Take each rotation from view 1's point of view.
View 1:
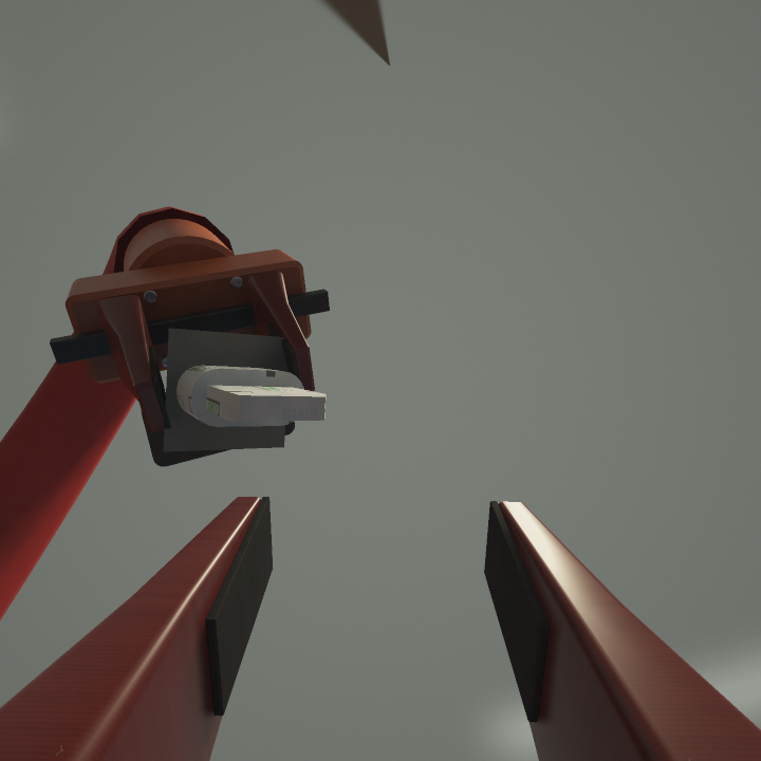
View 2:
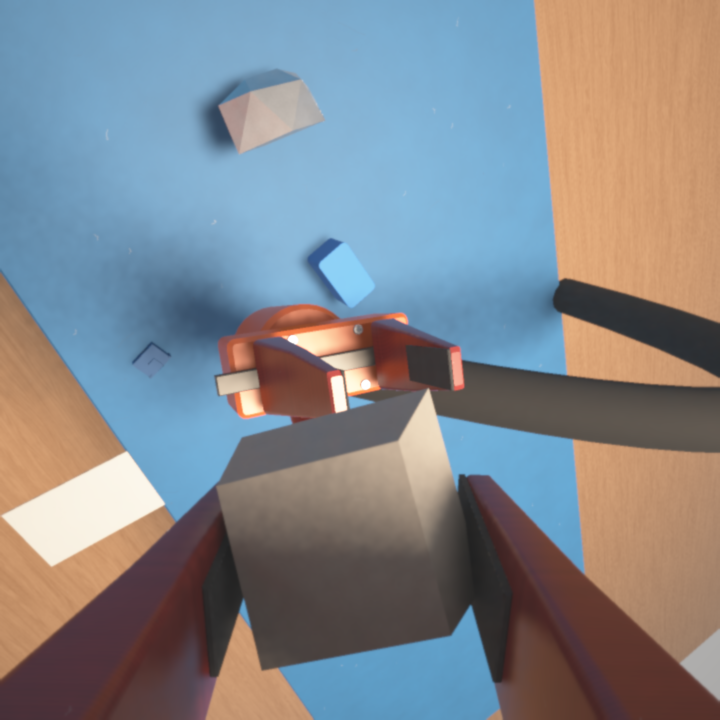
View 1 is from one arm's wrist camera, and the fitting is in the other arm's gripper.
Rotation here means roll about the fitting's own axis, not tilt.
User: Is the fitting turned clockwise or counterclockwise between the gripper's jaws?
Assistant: Clockwise

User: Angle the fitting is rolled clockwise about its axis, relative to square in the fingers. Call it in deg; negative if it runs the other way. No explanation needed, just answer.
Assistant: 16

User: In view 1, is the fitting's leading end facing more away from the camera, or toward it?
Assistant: Toward

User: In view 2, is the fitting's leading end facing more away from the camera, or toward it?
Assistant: Away
